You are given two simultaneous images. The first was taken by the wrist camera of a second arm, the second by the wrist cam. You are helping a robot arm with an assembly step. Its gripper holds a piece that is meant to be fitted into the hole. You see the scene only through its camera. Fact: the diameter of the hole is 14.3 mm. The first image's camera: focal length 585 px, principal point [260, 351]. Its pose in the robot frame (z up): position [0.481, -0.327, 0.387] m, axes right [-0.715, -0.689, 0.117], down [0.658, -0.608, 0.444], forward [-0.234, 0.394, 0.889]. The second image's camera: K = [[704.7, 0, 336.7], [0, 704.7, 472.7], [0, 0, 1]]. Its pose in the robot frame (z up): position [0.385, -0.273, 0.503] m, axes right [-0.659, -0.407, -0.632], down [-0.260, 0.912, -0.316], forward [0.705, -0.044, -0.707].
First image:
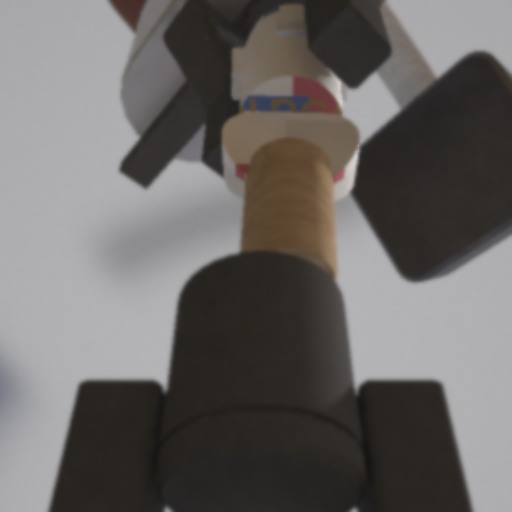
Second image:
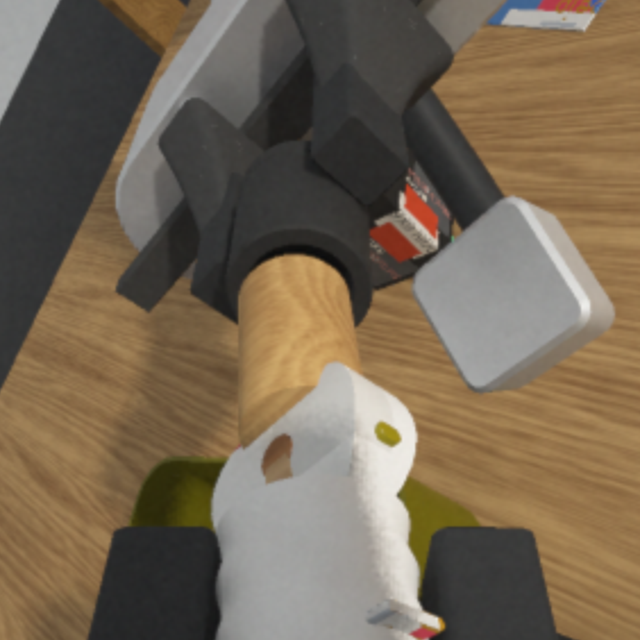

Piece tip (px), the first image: [287, 282]
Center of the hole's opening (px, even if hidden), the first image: [260, 311]
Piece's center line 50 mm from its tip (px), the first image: [291, 74]
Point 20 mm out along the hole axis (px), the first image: [260, 207]
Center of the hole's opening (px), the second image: [299, 293]
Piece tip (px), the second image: [293, 300]
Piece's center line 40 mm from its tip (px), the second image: [318, 589]
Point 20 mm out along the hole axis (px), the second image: [295, 395]
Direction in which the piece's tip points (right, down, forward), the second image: [-0.09, -0.77, 0.63]
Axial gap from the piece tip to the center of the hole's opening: 8.7 mm
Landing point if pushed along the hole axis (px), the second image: [295, 260]
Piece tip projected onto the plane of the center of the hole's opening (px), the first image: [289, 331]
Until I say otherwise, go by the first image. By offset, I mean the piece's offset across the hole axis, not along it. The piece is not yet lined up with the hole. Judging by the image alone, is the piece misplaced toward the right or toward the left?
Toward the right
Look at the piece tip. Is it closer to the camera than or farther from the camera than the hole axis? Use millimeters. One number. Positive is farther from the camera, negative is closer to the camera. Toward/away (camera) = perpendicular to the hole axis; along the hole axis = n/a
3.8
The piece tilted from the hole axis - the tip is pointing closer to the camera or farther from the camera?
Farther
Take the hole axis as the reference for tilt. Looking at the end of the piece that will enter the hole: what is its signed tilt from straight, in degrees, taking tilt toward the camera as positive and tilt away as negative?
-4°
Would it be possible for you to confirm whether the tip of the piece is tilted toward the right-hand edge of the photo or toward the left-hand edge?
It is tilted toward the left-hand edge.
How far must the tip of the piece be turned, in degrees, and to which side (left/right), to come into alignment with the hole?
2 degrees, right
